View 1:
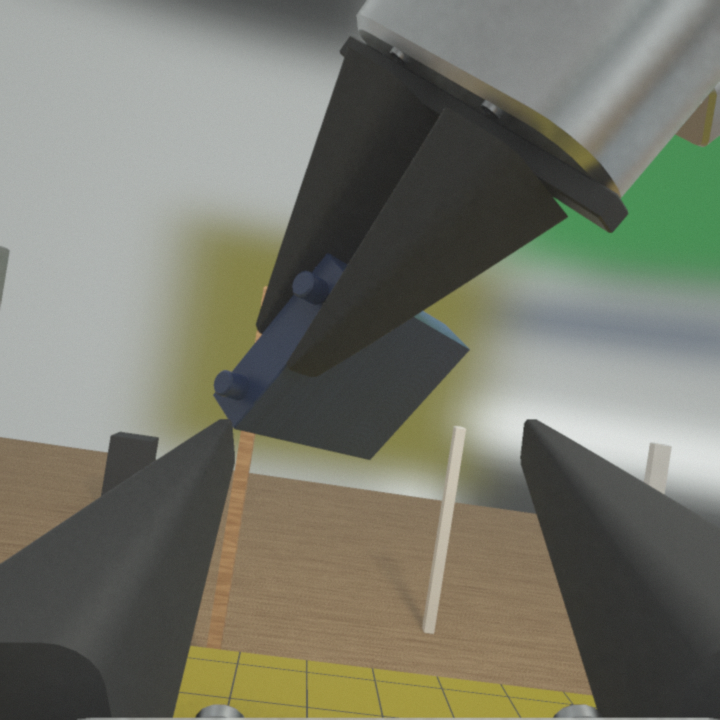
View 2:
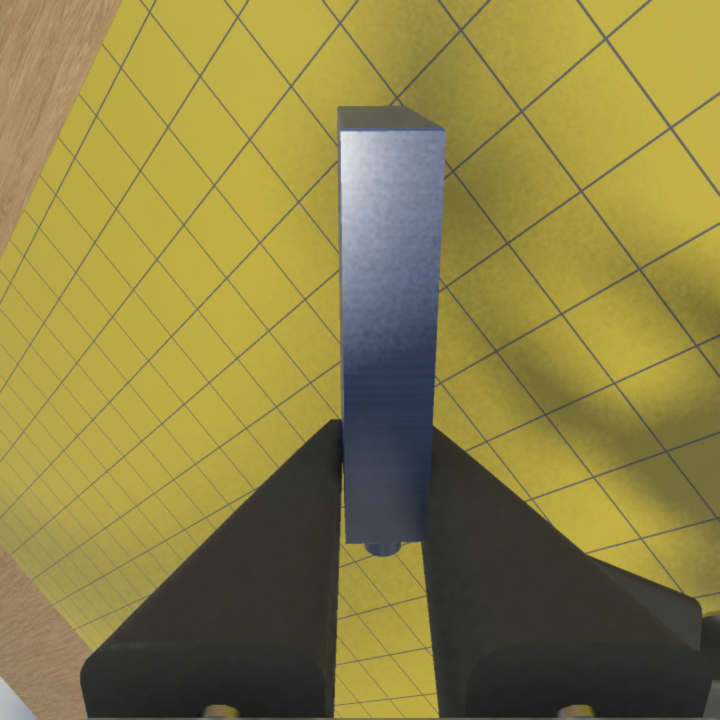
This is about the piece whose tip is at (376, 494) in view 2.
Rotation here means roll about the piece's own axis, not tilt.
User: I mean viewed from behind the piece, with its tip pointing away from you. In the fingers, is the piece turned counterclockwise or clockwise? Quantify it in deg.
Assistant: Counterclockwise, 2.3 deg
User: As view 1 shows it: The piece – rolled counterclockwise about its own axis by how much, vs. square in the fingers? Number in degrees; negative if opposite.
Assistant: -2.3
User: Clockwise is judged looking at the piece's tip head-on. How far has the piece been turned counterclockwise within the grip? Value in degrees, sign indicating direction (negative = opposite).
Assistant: -2.3
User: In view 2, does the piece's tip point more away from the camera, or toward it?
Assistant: Away
